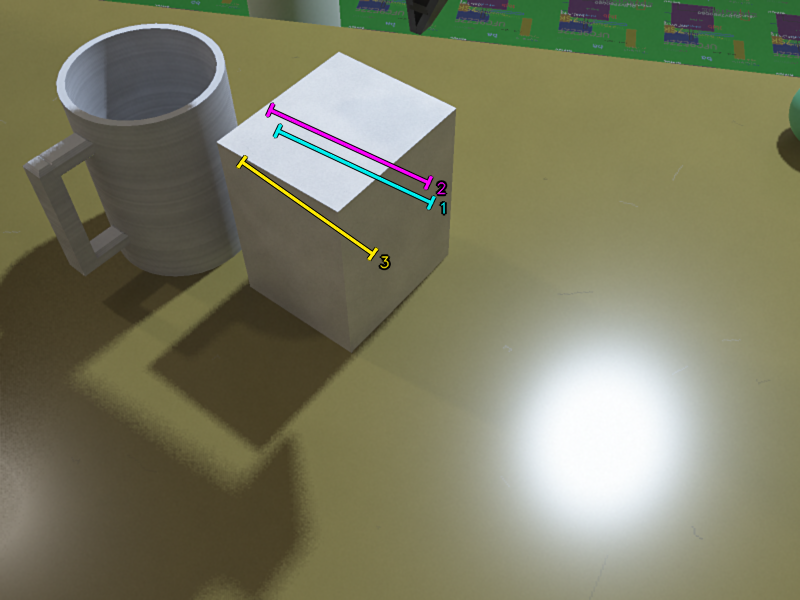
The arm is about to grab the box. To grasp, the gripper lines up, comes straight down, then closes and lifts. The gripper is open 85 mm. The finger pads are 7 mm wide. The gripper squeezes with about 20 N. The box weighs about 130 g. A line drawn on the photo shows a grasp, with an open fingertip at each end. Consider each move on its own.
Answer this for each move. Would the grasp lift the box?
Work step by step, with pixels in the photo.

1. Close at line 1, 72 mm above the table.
Open fingertips: (277, 130) and (431, 202)
Way in: clear.
The fingers overlap it by 24 mm from their tips.
Width at the pads: 67 mm
Once gripped, the pads press on it head-on.
Weight: about 130 g
Center of mass: (345, 204), 3 mm horizontally from the middle of where it's gripped
The pads can hold that.
Answer: Yes

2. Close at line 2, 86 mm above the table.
Open fingertips: (270, 110) and (428, 182)
Way in: clear.
The fingers overlap it by 10 mm from their tips.
Width at the pads: 67 mm
Once gripped, the pads press on it head-on.
Weight: about 130 g
Center of mass: (345, 204), 3 mm horizontally from the middle of where it's gripped
The pads can hold that.
Answer: Yes
